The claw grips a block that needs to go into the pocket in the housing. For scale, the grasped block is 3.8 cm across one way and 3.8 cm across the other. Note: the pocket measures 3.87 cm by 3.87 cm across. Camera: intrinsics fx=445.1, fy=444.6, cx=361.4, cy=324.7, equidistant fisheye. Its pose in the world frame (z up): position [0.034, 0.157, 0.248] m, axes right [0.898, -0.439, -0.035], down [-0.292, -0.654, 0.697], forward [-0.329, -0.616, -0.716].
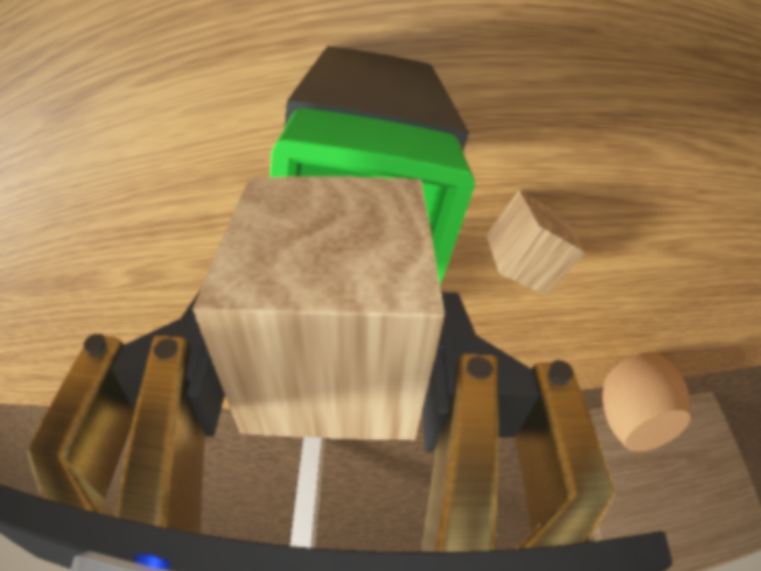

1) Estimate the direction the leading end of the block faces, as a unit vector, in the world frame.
[0.00, 0.05, -1.00]
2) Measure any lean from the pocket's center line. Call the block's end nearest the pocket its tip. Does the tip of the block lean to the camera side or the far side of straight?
It leans to the camera side, by 2°.
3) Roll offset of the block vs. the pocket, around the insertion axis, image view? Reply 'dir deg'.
ccw 9
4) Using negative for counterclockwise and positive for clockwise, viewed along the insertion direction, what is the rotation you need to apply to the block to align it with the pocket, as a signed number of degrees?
+9°
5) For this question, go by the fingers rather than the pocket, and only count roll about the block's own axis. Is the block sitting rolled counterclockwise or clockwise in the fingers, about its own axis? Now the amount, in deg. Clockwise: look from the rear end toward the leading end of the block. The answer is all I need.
1° counterclockwise
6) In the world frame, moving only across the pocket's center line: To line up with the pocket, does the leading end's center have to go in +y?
no
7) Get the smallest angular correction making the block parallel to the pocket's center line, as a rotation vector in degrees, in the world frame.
[-3, 0, 0]
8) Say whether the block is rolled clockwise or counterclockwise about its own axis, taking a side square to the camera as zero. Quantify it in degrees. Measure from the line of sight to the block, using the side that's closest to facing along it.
6° counterclockwise
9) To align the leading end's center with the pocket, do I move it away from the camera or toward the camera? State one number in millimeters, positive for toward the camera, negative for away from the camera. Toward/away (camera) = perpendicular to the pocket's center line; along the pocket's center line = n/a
-5
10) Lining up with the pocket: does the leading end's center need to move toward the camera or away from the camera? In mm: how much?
5 mm away
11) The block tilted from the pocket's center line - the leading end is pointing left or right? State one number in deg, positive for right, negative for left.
-1
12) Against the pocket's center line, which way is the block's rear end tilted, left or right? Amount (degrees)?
1° right
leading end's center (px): (335, 245)
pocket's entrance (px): (360, 240)
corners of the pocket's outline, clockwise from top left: (295, 165), (448, 191), (412, 303), (285, 284)
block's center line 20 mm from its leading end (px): (329, 301)
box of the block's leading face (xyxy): [249, 177, 420, 302]
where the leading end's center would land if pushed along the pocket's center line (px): (339, 221)
